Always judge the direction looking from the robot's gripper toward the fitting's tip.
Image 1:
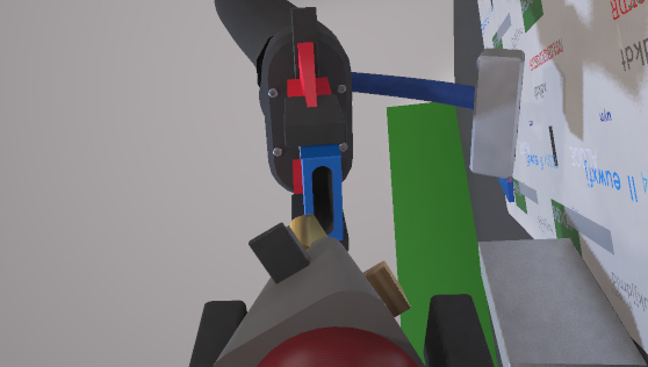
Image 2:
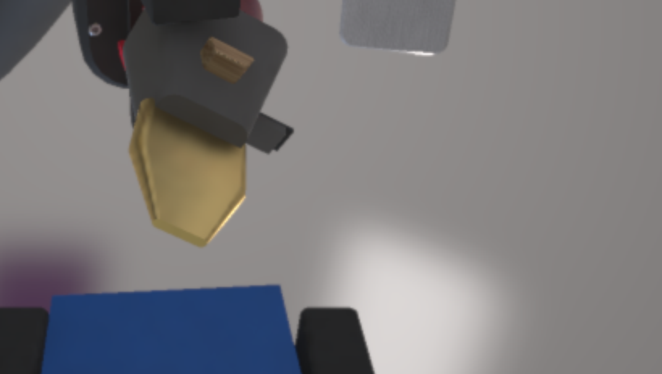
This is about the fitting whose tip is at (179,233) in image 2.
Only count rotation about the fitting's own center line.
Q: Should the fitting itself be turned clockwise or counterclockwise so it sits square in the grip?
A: clockwise
